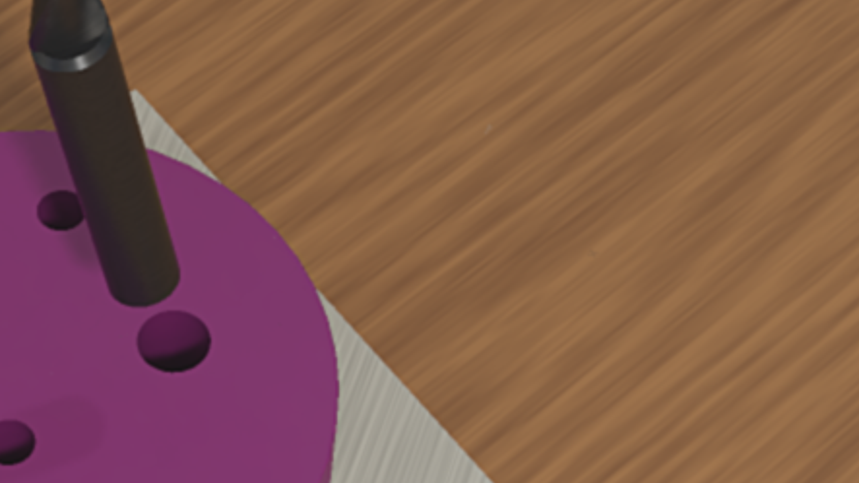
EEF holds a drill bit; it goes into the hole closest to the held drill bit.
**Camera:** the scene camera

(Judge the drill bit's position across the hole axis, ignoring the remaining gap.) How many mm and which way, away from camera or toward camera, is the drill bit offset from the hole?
8.3 mm toward the camera.

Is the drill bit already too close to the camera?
Yes

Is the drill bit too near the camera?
Yes

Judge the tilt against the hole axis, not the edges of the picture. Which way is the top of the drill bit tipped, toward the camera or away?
away

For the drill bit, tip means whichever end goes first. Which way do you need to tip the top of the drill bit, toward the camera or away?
toward

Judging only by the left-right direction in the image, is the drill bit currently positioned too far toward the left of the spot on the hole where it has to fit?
Yes

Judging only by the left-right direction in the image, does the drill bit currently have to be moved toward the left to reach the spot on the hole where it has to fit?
No

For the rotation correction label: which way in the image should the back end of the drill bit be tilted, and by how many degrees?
Right, 10°
